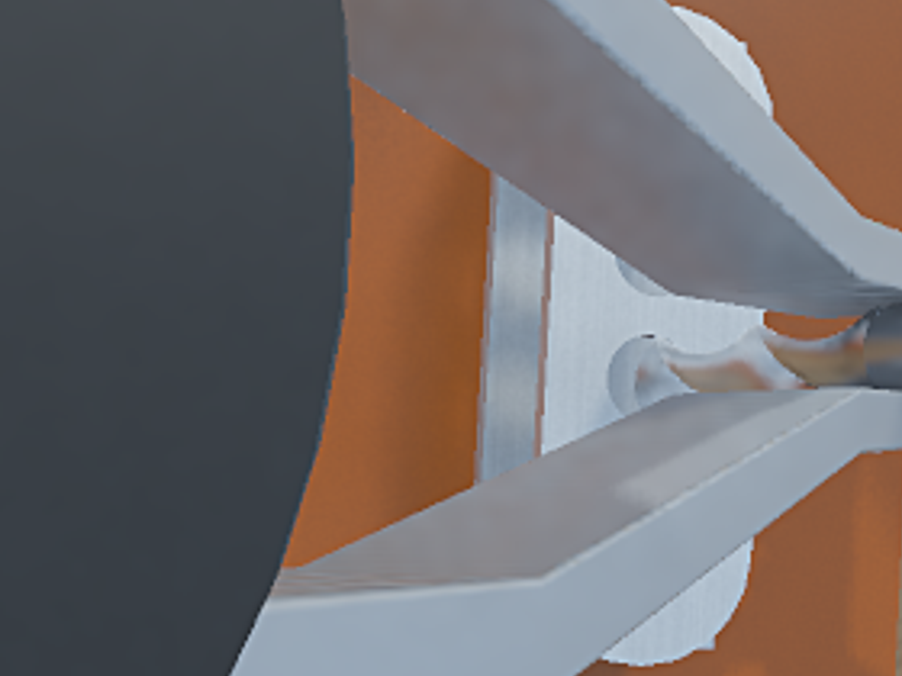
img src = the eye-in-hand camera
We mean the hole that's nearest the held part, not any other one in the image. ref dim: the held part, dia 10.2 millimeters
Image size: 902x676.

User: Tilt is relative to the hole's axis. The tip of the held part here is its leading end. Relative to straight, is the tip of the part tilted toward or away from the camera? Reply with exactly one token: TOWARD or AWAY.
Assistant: TOWARD
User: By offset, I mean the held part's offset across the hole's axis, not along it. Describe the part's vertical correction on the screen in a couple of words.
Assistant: Move it down
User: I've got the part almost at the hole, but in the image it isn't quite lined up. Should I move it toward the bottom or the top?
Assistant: bottom
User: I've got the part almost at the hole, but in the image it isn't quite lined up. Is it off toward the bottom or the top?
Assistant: top
